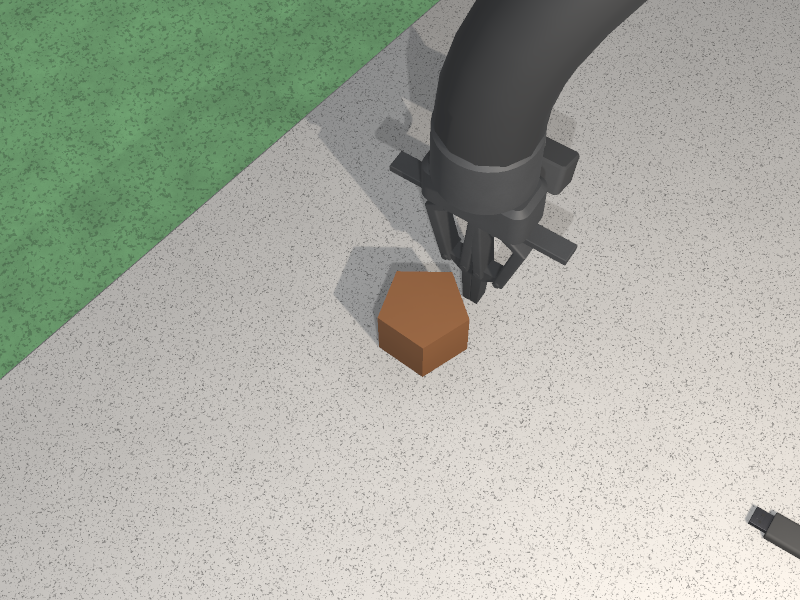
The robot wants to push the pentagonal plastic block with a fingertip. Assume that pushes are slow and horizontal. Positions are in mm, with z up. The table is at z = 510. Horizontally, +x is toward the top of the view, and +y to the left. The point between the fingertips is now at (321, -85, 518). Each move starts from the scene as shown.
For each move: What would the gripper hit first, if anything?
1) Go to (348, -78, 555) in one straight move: Nothing
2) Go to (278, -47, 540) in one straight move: The pentagonal plastic block
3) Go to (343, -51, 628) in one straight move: Nothing
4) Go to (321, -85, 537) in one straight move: Nothing
